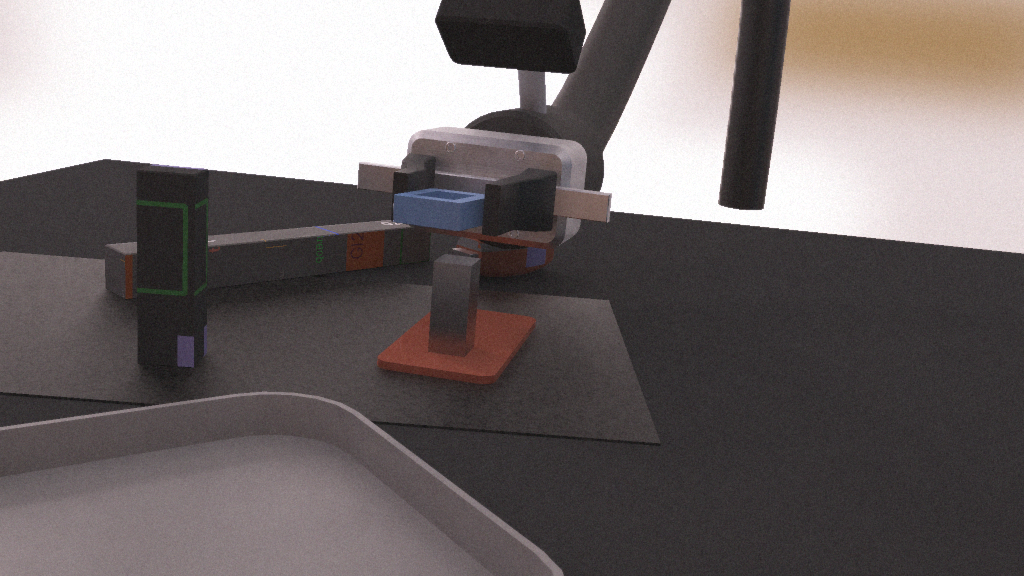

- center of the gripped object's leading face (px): [444, 222]
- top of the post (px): [457, 259]
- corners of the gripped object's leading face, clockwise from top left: [391, 222], [431, 214], [495, 222], [458, 231]
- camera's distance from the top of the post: 44.0 cm
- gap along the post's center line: 0.017 m
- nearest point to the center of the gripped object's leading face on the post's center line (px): [460, 221]
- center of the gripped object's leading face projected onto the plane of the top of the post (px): [441, 261]
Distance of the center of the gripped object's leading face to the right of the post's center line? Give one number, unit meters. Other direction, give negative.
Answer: -0.007
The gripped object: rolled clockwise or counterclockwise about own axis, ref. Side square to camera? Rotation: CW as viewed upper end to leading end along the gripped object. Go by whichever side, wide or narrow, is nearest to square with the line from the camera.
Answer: clockwise
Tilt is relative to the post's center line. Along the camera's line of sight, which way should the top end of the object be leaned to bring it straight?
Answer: Toward the camera
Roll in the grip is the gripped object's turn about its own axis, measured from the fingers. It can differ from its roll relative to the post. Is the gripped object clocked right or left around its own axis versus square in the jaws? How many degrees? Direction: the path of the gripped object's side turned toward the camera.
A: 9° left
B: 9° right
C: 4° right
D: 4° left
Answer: A
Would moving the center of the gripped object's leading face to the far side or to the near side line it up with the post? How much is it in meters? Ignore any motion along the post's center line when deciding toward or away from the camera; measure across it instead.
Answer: far side, 0.005 m
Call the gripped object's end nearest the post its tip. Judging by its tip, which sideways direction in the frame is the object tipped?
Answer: Right
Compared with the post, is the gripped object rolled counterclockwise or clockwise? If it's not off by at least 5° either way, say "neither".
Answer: clockwise
